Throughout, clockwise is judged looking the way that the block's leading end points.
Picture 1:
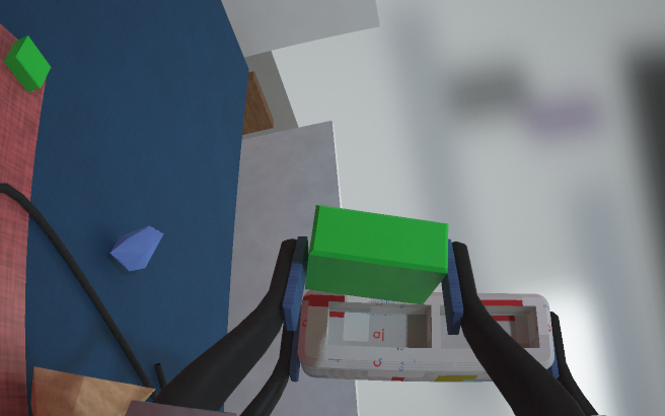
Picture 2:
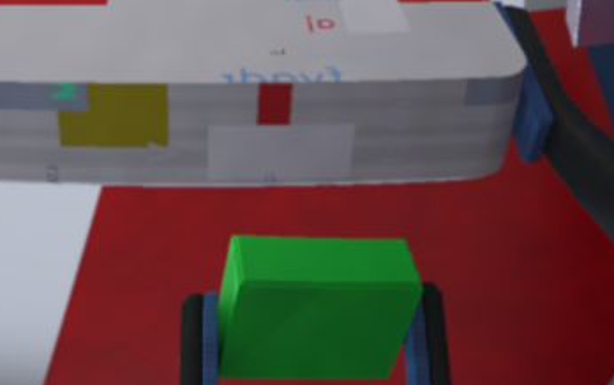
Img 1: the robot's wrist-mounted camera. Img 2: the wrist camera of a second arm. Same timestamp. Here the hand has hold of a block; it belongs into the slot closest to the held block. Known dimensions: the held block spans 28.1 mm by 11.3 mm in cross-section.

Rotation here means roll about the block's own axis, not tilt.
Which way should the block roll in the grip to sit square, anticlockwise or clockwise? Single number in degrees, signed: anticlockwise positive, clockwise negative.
3.5
